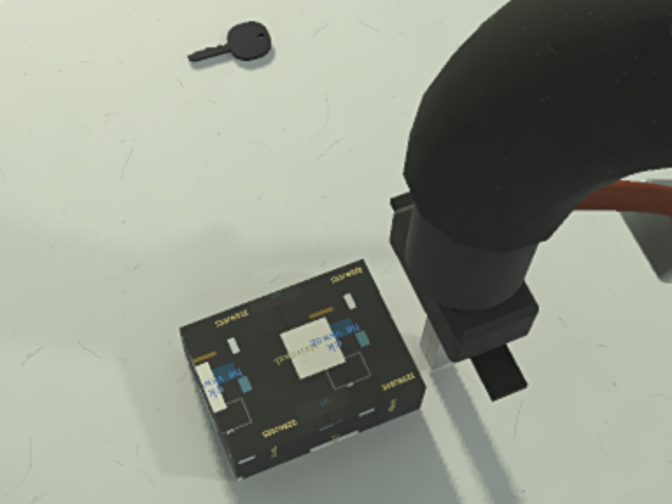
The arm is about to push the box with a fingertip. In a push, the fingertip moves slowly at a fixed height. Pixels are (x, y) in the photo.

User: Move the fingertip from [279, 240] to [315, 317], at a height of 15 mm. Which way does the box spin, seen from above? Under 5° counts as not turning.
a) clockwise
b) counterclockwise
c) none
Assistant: a
